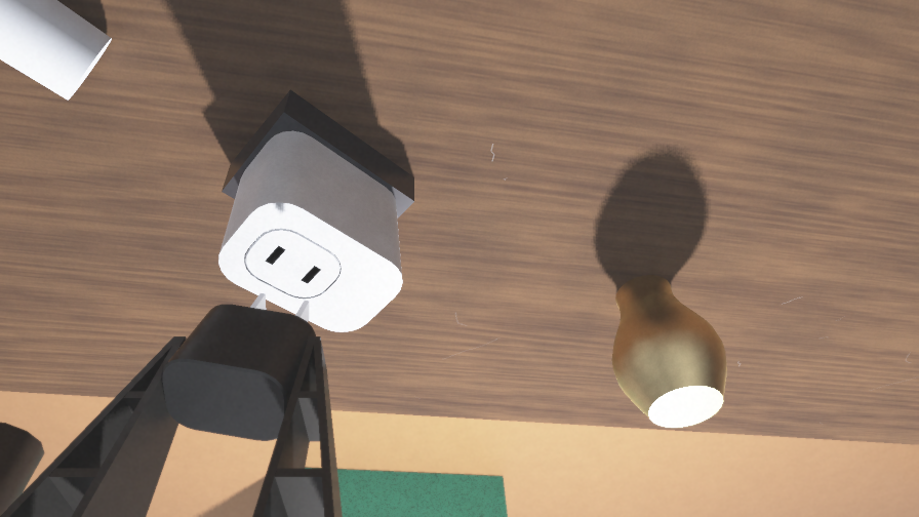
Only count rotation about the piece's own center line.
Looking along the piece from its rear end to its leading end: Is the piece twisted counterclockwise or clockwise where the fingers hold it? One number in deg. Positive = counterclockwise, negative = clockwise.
-7
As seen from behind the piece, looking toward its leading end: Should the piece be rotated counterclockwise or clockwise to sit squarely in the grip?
counterclockwise
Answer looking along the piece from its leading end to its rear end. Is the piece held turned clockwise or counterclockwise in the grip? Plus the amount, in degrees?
7° counterclockwise
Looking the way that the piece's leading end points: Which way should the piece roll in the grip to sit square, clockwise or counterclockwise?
counterclockwise
